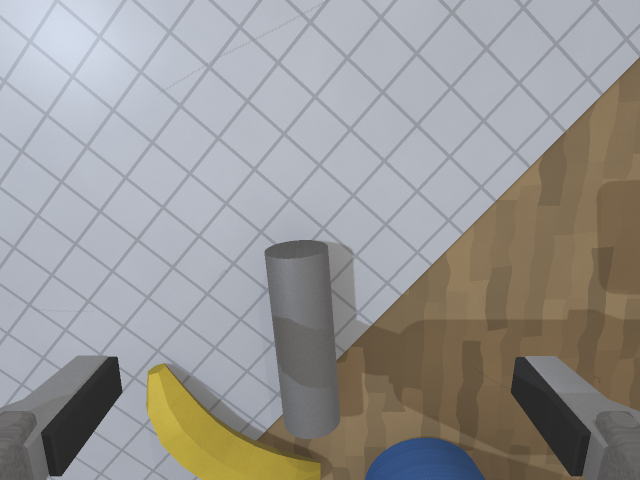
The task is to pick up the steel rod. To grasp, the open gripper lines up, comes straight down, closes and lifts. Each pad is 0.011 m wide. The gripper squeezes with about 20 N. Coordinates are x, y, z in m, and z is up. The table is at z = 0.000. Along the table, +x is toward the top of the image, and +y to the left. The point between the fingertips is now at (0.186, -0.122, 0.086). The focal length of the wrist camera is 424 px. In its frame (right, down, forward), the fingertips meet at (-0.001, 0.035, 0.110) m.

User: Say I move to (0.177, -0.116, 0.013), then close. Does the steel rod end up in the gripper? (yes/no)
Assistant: yes

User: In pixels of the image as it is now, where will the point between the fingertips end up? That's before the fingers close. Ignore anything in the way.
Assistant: (304, 296)

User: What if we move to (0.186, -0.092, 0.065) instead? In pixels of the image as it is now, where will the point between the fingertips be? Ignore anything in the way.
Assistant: (220, 335)

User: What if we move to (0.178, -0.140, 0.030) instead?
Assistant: (364, 310)

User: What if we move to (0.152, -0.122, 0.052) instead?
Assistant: (317, 403)

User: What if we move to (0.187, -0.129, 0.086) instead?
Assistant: (344, 371)

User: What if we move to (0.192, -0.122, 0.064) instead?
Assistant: (317, 317)

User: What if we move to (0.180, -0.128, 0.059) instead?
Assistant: (336, 343)

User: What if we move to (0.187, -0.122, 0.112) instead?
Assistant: (316, 441)

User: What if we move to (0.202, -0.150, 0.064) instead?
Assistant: (412, 285)
